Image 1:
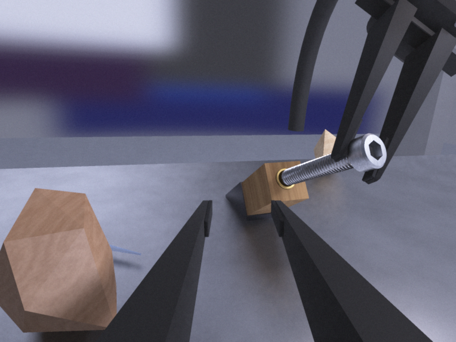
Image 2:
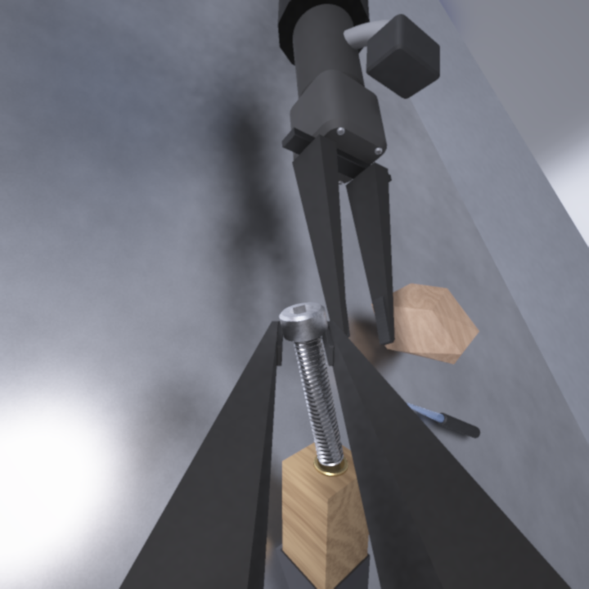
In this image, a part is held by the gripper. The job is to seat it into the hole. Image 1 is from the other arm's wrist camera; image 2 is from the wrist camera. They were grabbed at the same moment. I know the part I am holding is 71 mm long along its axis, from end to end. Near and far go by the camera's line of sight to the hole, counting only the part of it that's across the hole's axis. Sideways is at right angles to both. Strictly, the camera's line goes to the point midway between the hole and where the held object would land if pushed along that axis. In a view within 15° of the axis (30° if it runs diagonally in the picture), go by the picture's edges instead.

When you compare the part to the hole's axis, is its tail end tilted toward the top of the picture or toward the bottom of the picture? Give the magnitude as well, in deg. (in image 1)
Down, 10°
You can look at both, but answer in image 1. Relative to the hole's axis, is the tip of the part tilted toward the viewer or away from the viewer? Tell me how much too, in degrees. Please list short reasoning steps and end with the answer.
If it were straight, the part would be seen about 33° from end-on
It's seen about 40° from end-on
Its tail end leans 40 - 33 = 7° away from the viewer, so its tip points toward the viewer
Answer: Toward, 7°
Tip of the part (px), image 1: [287, 177]
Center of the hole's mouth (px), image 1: [286, 178]
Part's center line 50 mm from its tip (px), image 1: [342, 160]
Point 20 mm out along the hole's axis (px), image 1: [300, 169]
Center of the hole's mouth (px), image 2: [330, 461]
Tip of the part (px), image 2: [330, 457]
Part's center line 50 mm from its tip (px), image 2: [310, 357]
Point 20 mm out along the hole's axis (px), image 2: [332, 422]
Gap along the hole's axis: 2.2 mm
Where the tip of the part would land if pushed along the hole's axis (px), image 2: [330, 461]
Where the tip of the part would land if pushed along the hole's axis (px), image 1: [286, 178]
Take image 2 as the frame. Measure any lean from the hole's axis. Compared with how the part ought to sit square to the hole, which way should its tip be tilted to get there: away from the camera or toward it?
Toward it
